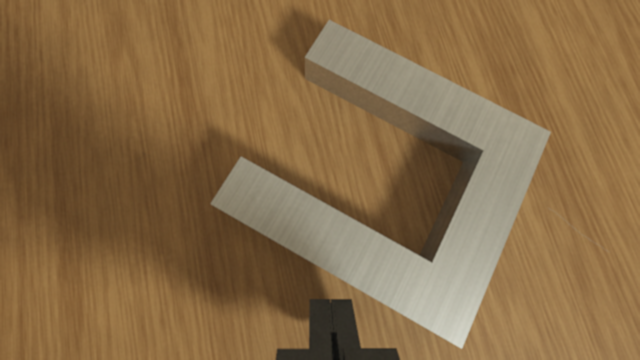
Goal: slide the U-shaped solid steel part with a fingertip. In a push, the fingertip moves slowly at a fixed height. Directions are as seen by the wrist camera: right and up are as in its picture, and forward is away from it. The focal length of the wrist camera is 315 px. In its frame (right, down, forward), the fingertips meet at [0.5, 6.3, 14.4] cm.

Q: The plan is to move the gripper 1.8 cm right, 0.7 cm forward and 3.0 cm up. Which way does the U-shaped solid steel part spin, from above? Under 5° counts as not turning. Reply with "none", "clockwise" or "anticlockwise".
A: none
